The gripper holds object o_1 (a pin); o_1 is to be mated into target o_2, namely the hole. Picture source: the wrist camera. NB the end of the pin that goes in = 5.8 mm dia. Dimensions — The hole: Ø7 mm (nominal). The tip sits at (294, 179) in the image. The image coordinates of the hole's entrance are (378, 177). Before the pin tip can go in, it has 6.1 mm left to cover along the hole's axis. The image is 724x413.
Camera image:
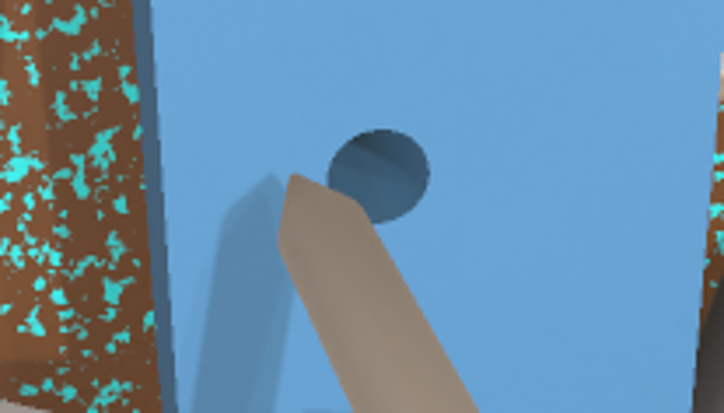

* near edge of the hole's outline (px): (364, 132)
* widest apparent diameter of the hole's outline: 104 px
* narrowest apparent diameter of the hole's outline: 92 px
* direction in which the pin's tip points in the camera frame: [-0.13, -0.49, 0.86]
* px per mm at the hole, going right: 14.8
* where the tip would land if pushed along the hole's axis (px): (284, 141)
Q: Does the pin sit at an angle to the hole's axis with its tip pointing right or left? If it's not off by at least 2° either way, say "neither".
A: left
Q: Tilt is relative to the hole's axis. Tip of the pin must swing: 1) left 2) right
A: 2
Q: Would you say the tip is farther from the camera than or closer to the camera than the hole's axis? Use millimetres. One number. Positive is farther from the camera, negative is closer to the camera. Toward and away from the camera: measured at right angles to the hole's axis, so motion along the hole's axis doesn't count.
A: -4.8
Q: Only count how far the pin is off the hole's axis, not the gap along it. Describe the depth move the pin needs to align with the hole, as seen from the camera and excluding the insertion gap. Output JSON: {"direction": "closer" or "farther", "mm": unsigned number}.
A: {"direction": "farther", "mm": 4.8}
